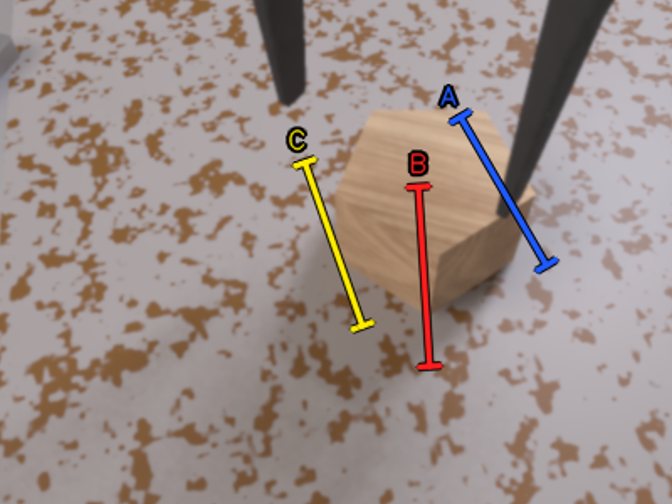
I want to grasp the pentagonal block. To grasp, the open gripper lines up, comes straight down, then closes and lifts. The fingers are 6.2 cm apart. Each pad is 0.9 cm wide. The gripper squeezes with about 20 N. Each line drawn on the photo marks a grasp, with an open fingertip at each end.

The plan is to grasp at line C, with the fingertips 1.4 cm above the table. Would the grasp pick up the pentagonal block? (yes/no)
no
